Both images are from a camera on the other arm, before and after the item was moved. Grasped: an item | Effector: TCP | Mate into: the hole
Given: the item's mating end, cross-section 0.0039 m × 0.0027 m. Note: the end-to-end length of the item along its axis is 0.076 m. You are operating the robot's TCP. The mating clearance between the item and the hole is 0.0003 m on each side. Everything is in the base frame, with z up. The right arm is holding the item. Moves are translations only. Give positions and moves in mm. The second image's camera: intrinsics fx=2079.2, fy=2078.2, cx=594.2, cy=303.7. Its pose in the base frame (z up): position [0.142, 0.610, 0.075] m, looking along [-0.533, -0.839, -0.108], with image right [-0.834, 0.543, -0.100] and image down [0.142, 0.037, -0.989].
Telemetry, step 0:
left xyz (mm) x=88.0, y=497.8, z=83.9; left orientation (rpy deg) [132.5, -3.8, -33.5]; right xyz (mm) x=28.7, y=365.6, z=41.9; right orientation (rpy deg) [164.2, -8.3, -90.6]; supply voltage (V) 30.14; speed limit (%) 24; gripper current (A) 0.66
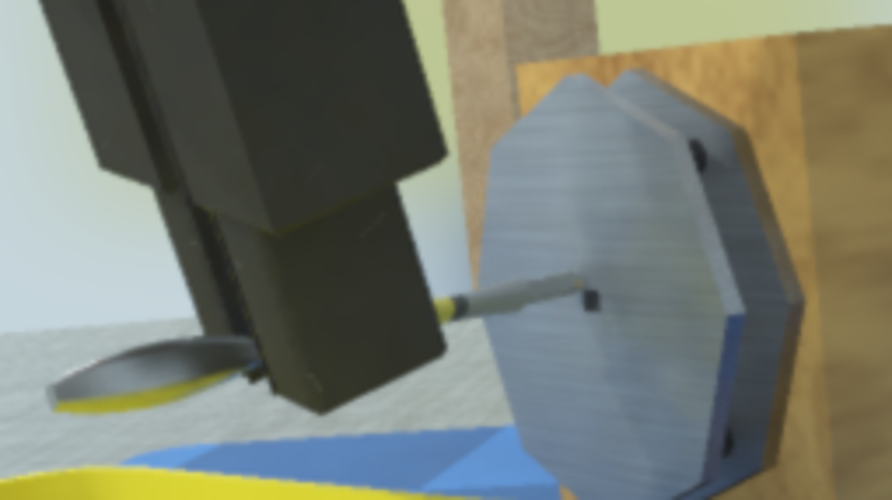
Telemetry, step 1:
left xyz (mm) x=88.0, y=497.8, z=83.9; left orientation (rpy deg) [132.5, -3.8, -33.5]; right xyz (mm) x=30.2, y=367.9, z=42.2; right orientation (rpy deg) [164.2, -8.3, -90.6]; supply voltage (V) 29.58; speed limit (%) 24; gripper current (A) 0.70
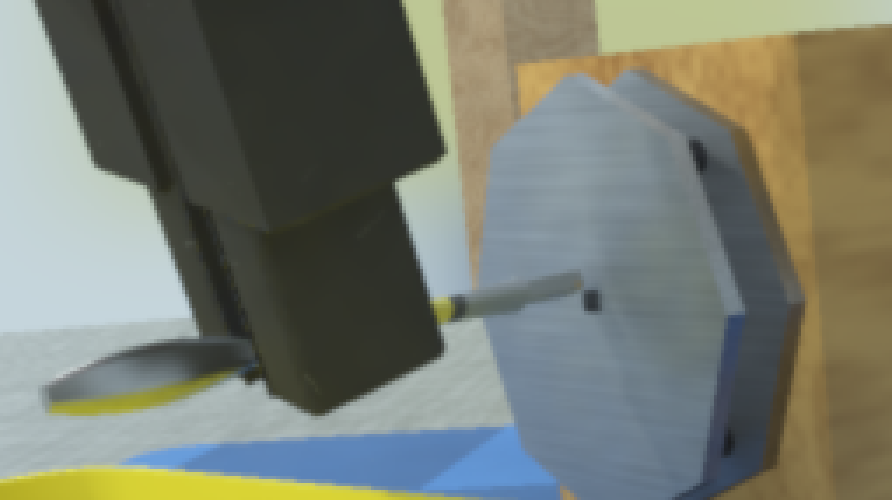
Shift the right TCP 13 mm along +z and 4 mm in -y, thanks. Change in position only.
x=0.0, y=-4.0, z=13.0
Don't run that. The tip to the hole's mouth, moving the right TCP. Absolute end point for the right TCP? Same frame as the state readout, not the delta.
x=28.5, y=368.7, z=39.2
